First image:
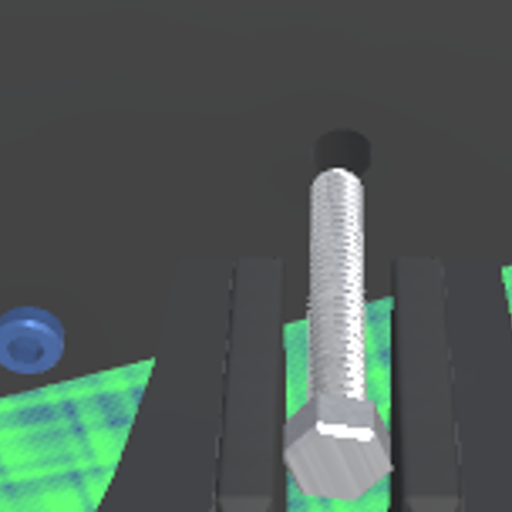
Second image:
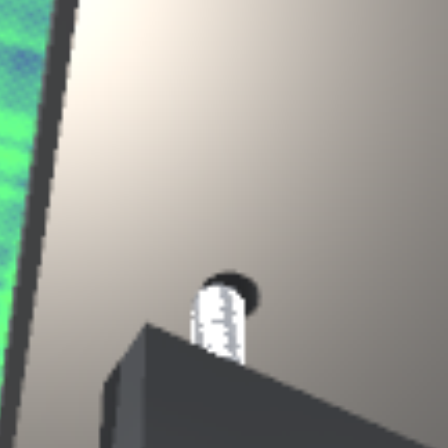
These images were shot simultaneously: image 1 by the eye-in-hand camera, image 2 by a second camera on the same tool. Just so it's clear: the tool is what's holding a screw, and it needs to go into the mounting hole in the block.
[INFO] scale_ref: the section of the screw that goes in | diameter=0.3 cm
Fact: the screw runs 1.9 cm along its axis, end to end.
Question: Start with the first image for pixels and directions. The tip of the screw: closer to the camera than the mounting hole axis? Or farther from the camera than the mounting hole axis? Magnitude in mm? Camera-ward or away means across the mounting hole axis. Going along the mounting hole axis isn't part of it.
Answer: Farther, 1 mm

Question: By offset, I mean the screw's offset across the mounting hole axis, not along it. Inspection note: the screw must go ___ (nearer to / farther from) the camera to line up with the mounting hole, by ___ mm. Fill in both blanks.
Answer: Nearer to, 1 mm
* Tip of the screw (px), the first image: [336, 188]
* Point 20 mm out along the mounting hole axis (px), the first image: [343, 434]
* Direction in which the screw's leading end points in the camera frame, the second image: [-0.09, -0.66, 0.74]
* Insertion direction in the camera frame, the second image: [-0.09, -0.66, 0.74]
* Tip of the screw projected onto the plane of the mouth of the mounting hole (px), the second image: [217, 286]
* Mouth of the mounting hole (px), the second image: [229, 297]
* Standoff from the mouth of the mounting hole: 2 mm
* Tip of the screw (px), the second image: [217, 303]
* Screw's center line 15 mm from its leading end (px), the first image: [336, 394]

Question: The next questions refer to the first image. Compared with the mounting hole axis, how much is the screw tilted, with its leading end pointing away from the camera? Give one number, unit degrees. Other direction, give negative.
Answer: 0
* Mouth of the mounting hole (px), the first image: [342, 154]
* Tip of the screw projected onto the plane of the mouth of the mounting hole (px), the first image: [336, 168]
